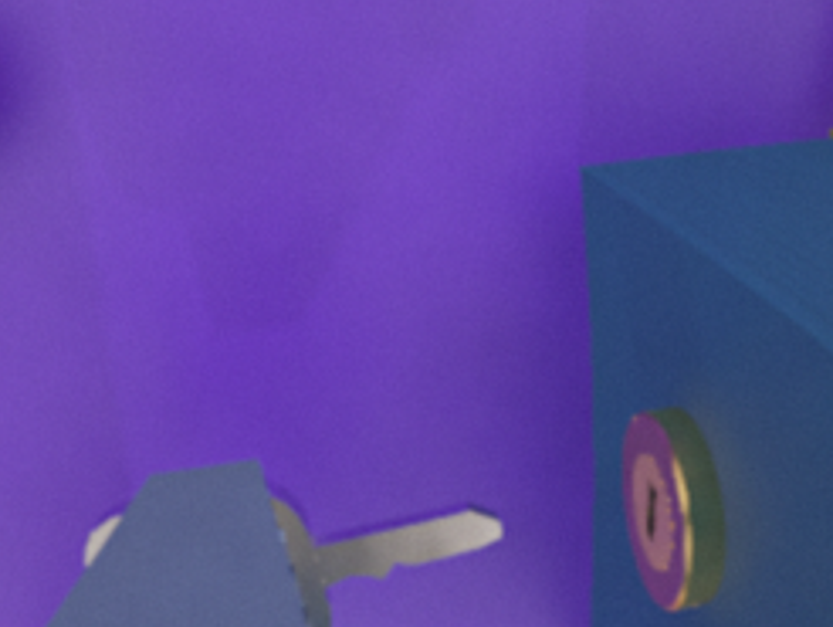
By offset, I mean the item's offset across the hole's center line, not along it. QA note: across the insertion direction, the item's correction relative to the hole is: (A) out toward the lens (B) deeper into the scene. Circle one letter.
A
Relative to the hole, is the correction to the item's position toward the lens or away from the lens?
Toward the lens
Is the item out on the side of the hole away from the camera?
Yes
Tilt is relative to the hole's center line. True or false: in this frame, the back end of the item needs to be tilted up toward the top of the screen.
True
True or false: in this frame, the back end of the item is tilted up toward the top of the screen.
False
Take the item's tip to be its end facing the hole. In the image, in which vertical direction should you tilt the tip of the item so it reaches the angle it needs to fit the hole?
Down
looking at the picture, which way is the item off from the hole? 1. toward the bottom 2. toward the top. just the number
2
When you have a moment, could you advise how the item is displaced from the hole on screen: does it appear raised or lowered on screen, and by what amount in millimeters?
Raised, 1.7 mm
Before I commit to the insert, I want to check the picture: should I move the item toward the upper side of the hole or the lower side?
Move it toward the lower side in the picture.
